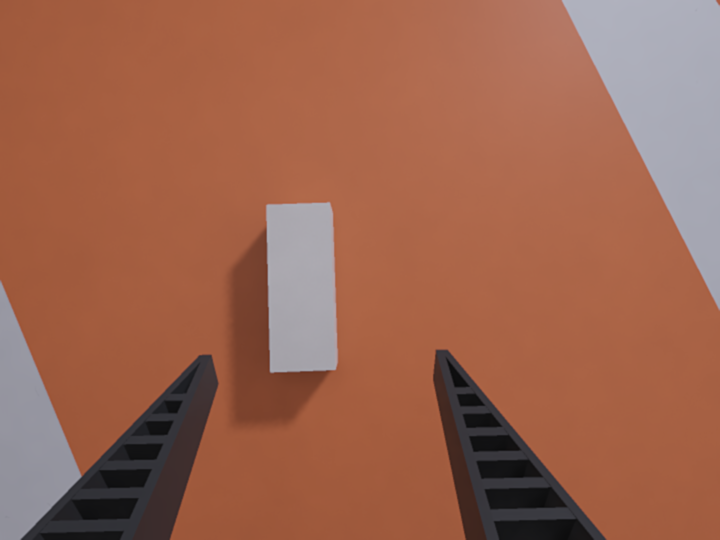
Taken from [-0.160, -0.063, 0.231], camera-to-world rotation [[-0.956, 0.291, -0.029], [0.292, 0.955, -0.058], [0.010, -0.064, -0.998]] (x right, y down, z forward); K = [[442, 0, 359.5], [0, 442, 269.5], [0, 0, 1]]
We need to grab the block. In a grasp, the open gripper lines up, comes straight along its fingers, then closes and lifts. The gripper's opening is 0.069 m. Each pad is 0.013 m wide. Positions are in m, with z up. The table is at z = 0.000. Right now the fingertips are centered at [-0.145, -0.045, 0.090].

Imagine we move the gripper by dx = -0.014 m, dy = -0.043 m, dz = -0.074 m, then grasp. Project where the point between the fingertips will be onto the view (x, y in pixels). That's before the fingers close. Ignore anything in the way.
[337, 249]

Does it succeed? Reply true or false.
true

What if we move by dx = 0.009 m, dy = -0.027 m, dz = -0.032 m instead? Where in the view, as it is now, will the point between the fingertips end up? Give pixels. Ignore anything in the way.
[287, 295]

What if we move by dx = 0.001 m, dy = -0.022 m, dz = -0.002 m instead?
[303, 300]
